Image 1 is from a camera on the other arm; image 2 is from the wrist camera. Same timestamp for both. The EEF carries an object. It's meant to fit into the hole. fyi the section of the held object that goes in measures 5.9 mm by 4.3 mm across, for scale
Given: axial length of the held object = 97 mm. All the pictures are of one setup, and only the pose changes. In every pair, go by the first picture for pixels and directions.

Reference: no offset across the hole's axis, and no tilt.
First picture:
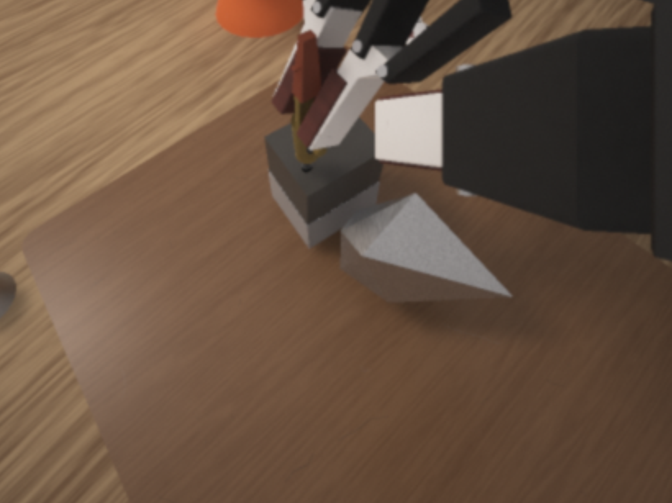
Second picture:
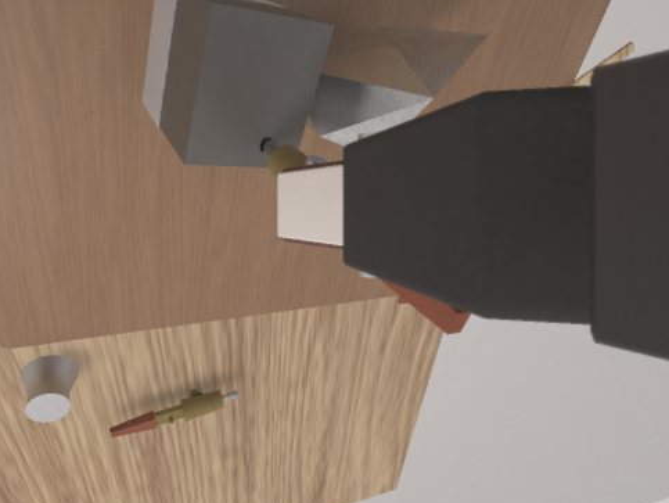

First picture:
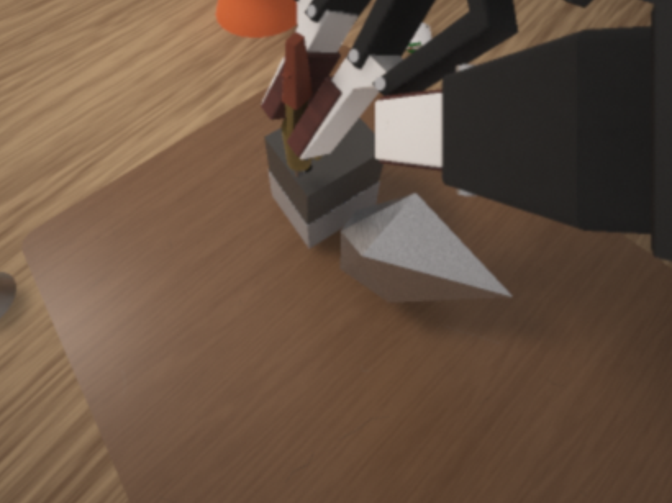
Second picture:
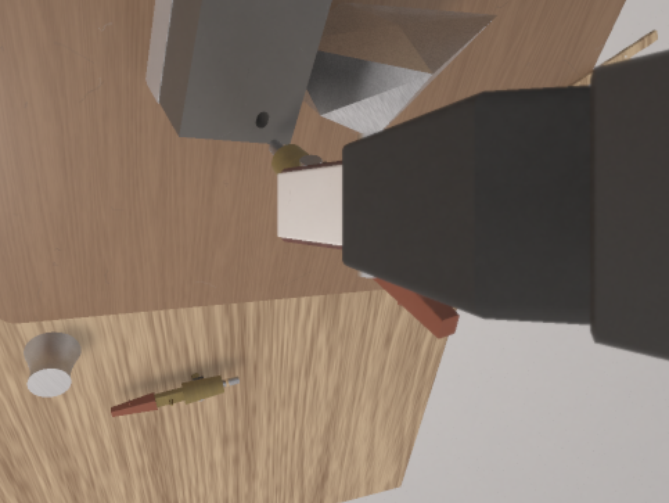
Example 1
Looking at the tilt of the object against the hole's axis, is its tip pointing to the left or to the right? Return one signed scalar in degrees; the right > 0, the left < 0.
0
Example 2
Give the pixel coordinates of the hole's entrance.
(307, 167)
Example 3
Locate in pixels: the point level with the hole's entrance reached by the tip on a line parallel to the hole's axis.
(299, 179)
